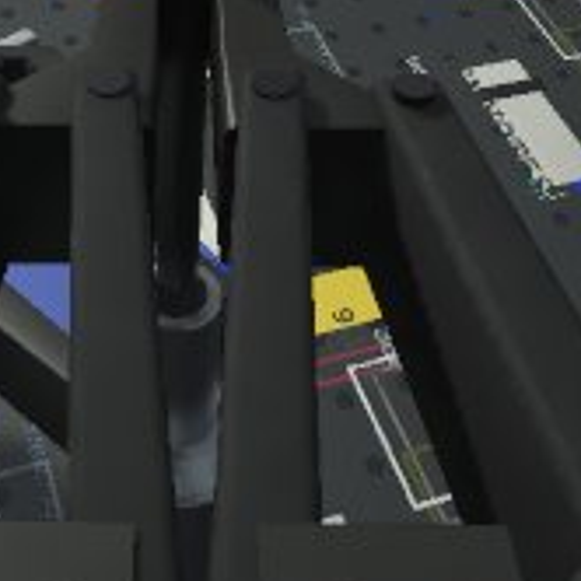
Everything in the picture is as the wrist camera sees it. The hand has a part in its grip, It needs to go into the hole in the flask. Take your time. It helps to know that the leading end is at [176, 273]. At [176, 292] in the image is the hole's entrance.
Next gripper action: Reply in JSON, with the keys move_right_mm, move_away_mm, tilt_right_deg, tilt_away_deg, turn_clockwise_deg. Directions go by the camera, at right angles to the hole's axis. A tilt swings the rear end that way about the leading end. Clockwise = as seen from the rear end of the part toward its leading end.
{"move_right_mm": 0.0, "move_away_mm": -2.1, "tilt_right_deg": -1, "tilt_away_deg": 2, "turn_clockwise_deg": 0}
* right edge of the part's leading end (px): [198, 273]
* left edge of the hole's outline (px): [143, 291]
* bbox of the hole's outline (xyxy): [143, 268, 208, 318]
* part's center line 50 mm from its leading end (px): [185, 34]
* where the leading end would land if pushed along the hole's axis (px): [176, 283]
